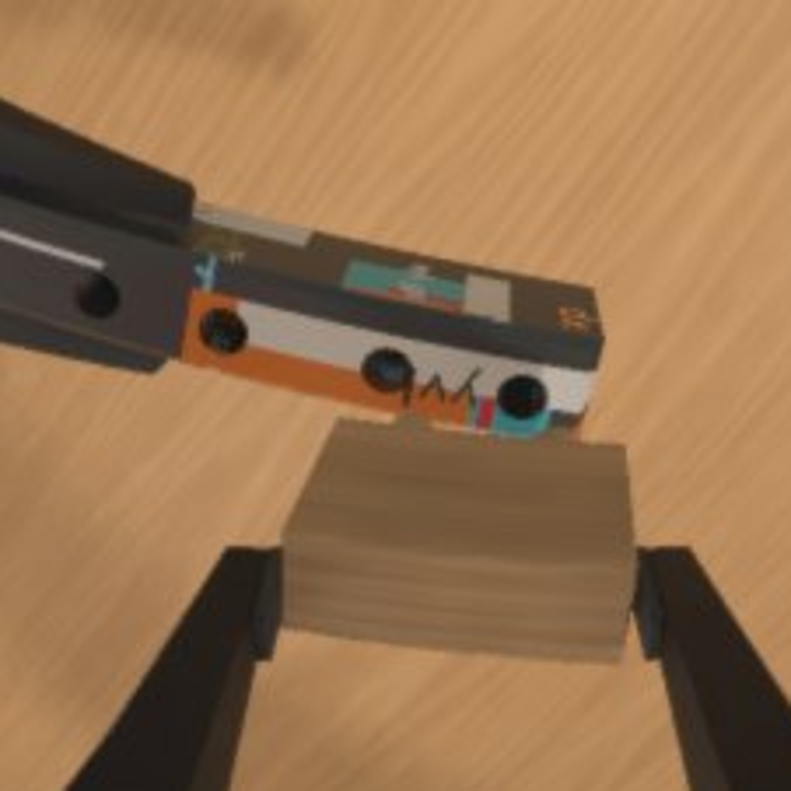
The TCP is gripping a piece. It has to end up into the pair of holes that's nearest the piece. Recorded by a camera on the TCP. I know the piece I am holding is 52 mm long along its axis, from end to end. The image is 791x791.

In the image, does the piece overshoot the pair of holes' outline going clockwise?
No.
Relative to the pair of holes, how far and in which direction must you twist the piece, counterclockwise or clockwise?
Twist it 7.5° clockwise.
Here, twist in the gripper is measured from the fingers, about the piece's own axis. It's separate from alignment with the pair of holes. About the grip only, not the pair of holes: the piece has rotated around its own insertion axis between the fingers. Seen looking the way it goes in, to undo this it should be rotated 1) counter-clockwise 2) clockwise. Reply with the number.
1
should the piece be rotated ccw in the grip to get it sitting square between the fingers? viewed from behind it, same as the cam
yes
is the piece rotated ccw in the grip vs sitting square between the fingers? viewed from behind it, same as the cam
no
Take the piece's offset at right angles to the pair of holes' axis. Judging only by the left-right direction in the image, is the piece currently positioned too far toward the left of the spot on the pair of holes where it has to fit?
No
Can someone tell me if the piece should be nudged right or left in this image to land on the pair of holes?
It should be nudged left.
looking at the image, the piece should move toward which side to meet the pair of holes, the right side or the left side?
the left side
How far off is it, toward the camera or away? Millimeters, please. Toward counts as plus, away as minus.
-5 mm
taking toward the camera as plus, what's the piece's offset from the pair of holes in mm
-5 mm
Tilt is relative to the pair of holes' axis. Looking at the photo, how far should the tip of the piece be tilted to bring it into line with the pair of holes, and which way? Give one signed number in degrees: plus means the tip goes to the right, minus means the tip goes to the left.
-3.2°
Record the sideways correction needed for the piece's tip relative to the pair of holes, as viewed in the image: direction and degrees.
Left, 3.2°
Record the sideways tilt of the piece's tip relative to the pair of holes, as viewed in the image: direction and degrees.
Right, 3.2°
